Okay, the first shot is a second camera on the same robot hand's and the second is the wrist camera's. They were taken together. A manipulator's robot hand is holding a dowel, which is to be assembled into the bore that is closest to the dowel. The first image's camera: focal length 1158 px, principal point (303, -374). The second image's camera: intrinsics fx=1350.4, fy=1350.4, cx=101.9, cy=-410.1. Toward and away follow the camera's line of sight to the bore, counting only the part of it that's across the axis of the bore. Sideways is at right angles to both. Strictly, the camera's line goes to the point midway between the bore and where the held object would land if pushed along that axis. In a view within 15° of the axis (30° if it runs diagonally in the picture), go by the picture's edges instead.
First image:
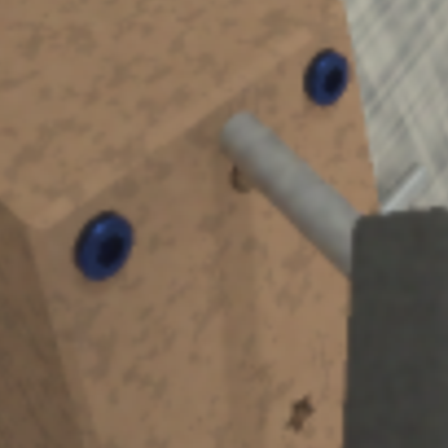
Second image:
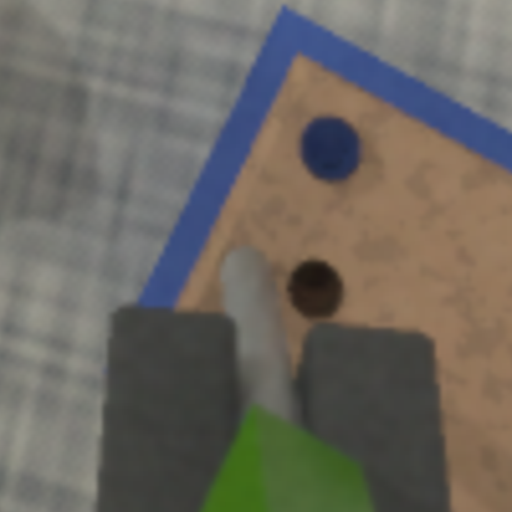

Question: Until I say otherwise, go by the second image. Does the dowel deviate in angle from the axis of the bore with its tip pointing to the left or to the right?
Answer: left

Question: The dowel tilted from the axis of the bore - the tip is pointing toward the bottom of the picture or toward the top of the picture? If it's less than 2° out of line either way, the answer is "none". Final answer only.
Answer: up

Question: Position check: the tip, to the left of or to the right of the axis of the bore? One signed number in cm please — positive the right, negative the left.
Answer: -0.58

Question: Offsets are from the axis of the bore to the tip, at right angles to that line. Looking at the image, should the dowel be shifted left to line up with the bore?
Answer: No

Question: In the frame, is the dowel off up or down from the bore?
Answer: up

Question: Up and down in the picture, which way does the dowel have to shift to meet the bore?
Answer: Down
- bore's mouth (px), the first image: (250, 168)
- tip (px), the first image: (237, 133)
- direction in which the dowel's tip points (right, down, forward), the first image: [-0.62, -0.23, 0.75]
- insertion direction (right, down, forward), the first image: [-0.68, -0.07, 0.73]
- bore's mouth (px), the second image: (316, 289)
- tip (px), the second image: (247, 273)
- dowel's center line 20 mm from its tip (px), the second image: (261, 369)
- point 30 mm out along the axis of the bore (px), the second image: (324, 372)
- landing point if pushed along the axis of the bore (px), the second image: (247, 270)
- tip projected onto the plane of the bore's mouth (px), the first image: (227, 127)
